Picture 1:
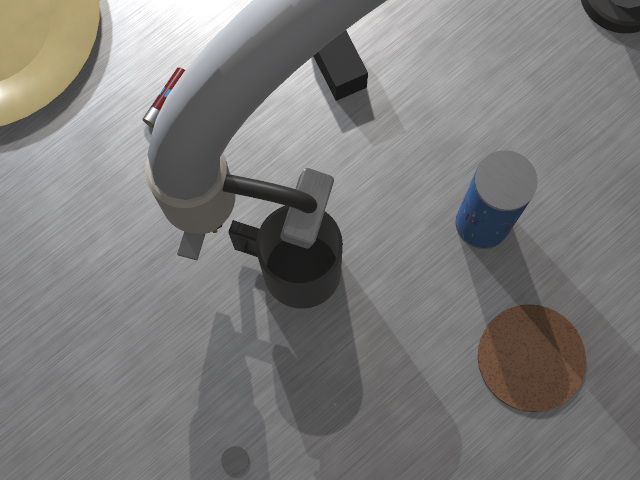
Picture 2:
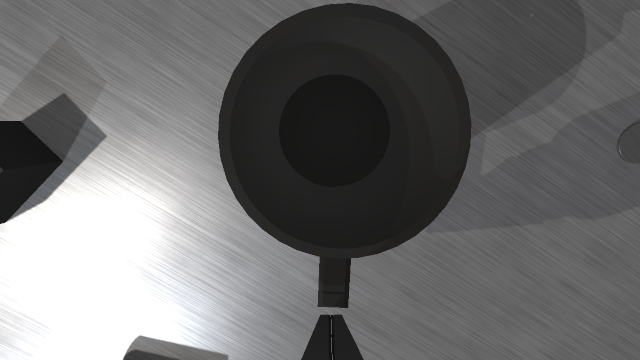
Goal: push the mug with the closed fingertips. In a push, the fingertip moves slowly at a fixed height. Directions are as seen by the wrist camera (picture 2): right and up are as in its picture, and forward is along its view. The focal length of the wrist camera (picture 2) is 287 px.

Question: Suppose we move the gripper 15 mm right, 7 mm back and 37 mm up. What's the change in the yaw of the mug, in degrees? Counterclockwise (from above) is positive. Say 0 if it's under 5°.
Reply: 11
